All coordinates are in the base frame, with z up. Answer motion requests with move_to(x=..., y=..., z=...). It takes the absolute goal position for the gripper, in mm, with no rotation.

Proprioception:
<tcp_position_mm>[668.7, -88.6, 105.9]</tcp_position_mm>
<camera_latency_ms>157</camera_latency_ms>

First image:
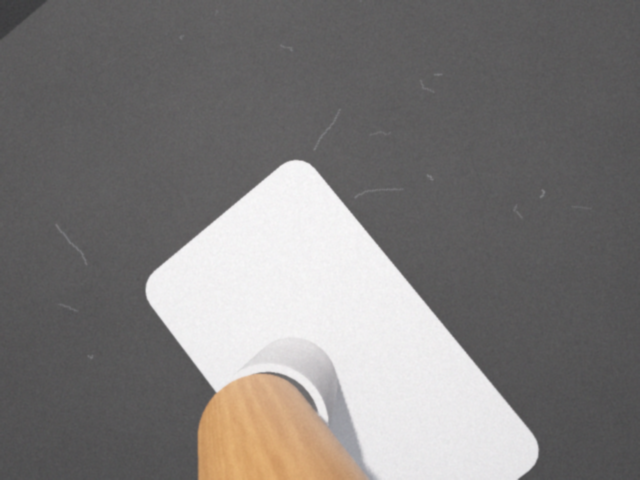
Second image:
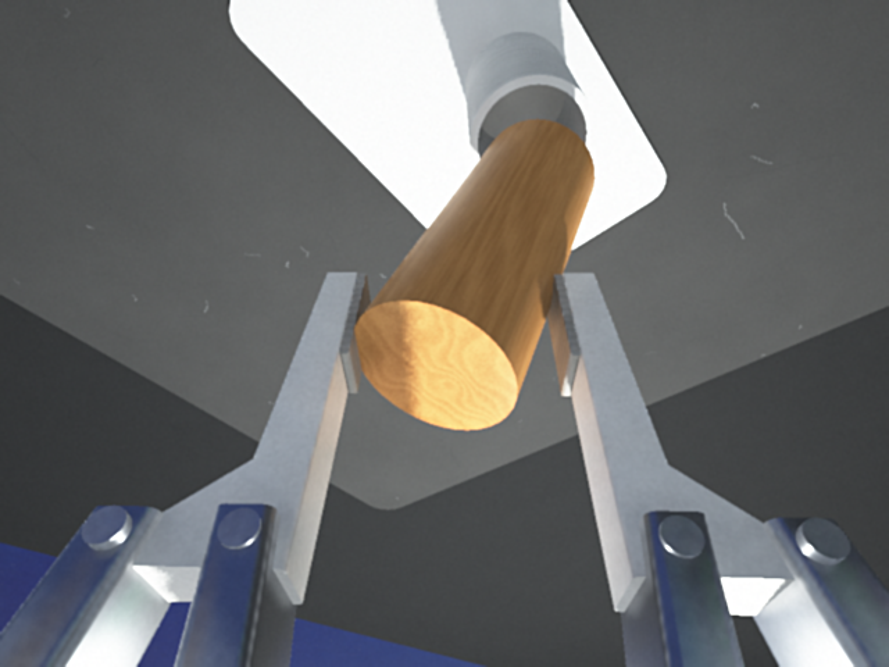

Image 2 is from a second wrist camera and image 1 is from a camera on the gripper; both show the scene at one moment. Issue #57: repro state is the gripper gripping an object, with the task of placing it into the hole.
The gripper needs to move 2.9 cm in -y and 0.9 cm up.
move_to(x=668.7, y=-117.6, z=114.9)
